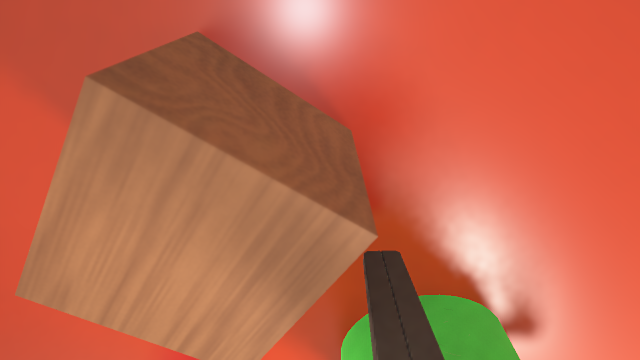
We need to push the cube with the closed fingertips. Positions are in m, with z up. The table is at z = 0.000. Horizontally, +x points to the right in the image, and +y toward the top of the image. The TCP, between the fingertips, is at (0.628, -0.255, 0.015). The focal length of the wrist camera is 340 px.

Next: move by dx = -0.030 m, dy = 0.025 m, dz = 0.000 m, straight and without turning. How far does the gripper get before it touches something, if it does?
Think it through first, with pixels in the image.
Path of the gripper's tip: (380, 254) to (298, 200)
Height above the table: 0.015 m to 0.015 m
After 0.025 m, a finger hits the cube at (301, 313).
Answer: About 0.025 m

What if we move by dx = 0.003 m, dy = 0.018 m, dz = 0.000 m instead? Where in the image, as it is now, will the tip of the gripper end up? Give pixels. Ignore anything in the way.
(393, 215)

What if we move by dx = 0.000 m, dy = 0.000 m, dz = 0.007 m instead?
(384, 269)

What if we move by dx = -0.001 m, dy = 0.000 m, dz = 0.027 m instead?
(393, 315)
